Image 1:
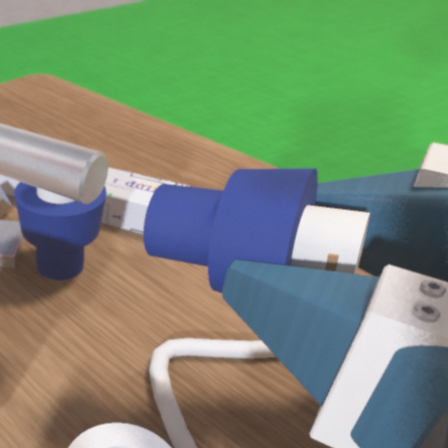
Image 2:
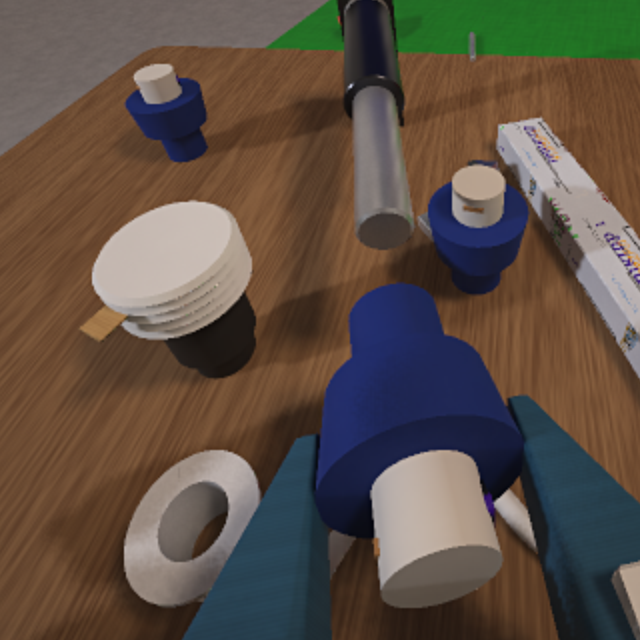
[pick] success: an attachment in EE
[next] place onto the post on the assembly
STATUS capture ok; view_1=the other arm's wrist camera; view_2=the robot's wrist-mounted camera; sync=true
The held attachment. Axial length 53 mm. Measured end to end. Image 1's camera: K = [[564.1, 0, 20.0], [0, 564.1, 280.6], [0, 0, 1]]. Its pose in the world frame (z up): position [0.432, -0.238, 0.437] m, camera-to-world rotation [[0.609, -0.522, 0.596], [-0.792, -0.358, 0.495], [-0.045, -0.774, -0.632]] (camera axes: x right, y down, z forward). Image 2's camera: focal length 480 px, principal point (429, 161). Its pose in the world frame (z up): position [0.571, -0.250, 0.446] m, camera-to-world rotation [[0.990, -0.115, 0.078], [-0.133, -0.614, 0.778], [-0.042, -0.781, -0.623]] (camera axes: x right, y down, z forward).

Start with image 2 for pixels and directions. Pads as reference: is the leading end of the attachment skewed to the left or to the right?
left
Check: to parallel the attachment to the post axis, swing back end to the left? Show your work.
Leading end at (392, 315)
50 mm back along its center line: (438, 554)
If it were straight, that would be at (414, 575)
The difference has a component of 24.9 px to the right
At about 6.18 px/mm, that's 24.9 / 6.18 = 4.0 mm
Its back end leans asin(4.0 / 50) = 5° that way, so its leading end points to the left
Answer: yes
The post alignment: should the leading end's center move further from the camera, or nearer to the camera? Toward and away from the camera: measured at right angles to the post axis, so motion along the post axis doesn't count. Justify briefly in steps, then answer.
Image 2: leading end at (392, 315), post at (385, 231)
Image 1: leading end at (157, 220), post at (96, 179)
Let g be the gap along the axis, d the offset away from image 2's camera, and s the offset to the right in image 2
s ≈ 0.2 mm
In image 2 it looks 20.6 mm out along the axis: 0.72 g + 0.69 d = 20.6
In image 1 it looks 6.0 mm across the axis (down is positive): 0.86 d - 0.51 s = 6.0
Solving: g = 21.8 mm, d = 7.1 mm
Answer: nearer
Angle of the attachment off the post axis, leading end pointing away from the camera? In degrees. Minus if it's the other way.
8
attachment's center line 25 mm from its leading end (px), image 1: (244, 233)
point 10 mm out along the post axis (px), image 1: (124, 188)
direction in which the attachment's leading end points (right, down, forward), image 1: [-0.83, -0.20, 0.52]
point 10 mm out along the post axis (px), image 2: (387, 260)
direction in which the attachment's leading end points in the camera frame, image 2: [-0.21, -0.49, 0.85]
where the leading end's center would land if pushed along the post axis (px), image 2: (387, 249)
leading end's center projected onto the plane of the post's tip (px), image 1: (95, 199)
